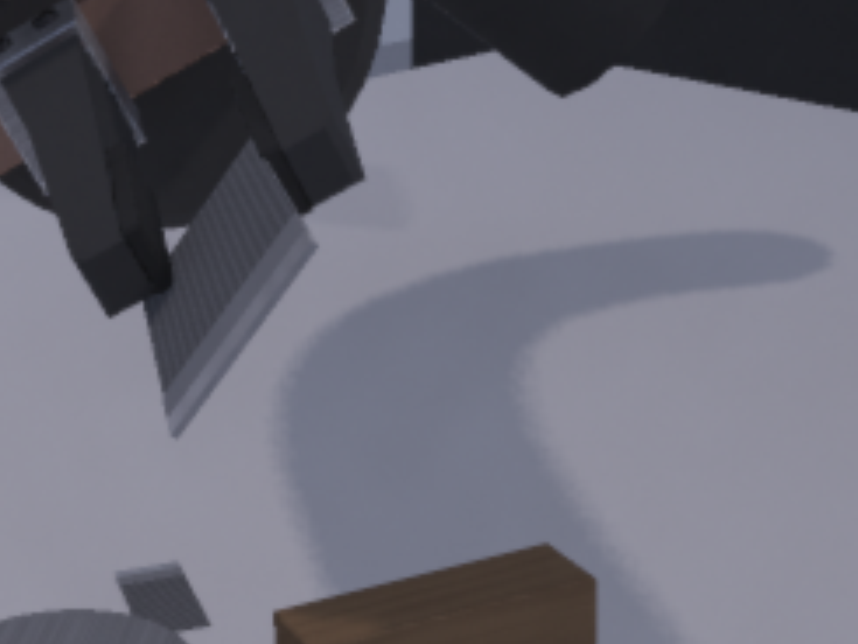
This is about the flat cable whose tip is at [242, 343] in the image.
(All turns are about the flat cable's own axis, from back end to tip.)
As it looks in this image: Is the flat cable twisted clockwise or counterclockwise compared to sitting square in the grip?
counterclockwise

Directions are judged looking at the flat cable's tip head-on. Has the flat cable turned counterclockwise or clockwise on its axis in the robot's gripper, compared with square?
counterclockwise

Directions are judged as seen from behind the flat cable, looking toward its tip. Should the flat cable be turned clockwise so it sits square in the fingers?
no

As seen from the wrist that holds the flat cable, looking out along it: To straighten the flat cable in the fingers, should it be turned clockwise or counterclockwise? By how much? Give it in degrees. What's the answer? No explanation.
counterclockwise, 26.7°
